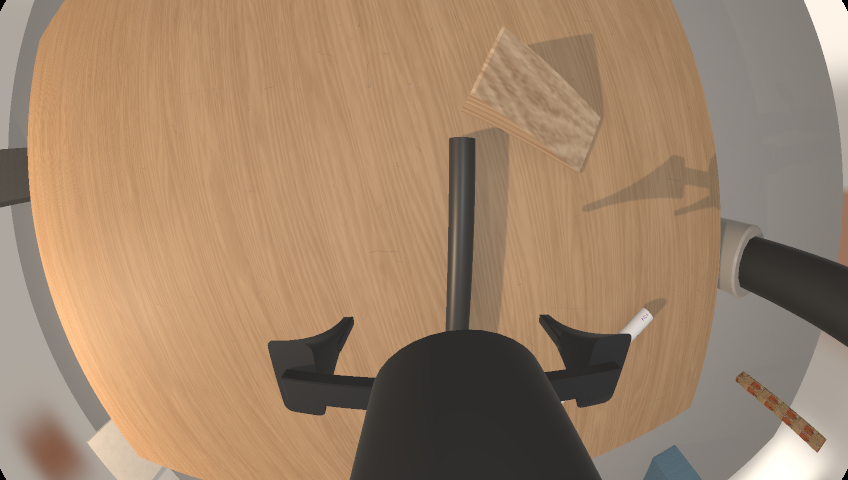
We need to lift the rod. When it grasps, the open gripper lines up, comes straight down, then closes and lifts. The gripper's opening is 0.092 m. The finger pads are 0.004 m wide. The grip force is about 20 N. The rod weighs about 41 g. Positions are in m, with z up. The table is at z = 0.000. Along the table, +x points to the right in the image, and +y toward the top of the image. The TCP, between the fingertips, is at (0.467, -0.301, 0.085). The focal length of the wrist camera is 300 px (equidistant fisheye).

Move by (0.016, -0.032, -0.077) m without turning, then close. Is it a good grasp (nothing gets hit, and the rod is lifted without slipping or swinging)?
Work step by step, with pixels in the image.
Open fingertips: (400, 313) and (519, 310)
Their height above the table: 0.008 m
Way in: clear.
The fingers overlap it by 0.010 m from their tips.
Width at the pads: 0.017 m
Once gripped, the pads press on it head-on.
Weight: about 41 g
Center of mass: (459, 265), 0.038 m horizontally from the middle of where it's gripped
The pads can hold that.
Answer: Yes
